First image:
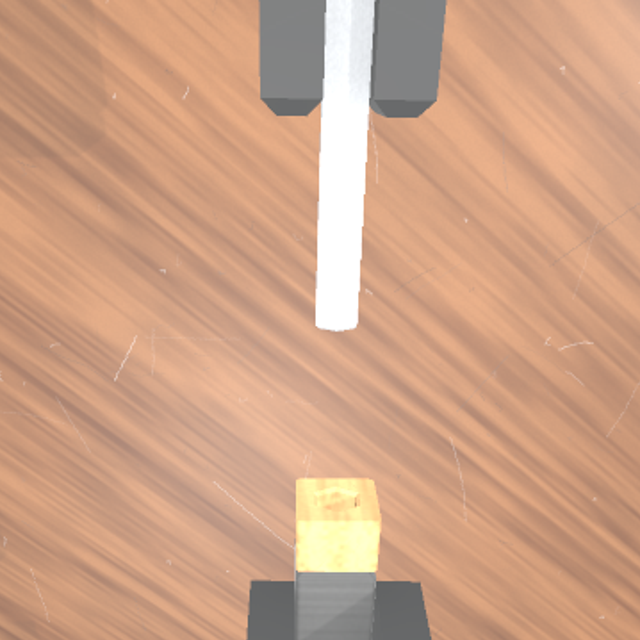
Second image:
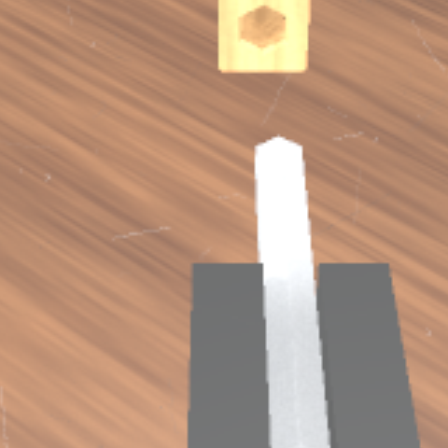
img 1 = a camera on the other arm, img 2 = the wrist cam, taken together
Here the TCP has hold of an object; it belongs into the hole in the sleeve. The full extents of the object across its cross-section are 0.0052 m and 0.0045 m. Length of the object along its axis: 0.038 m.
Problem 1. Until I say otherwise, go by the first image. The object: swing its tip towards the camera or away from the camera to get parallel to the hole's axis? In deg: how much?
0°
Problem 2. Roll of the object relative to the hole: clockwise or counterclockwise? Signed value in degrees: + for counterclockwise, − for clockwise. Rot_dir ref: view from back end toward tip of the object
-1
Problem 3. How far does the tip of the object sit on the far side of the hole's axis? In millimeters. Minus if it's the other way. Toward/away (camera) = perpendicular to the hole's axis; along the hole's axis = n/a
1.6
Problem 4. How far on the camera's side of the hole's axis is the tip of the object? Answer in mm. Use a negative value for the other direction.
-1.6
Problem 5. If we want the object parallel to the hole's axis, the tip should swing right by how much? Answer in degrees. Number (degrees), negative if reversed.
0
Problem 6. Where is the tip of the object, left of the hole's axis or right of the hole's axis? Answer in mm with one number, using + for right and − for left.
-0.9
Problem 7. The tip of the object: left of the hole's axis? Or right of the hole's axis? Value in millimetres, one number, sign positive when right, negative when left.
-0.9
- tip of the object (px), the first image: [335, 325]
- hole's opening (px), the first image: [336, 499]
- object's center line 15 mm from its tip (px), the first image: [341, 178]
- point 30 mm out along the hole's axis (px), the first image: [347, 247]
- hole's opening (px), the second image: [263, 30]
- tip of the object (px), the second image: [278, 155]
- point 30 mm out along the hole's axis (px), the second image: [273, 197]
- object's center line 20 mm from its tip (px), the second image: [287, 295]
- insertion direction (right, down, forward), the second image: [-0.02, -0.61, 0.79]
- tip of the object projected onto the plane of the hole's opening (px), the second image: [270, 42]
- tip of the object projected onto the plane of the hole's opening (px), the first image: [329, 492]
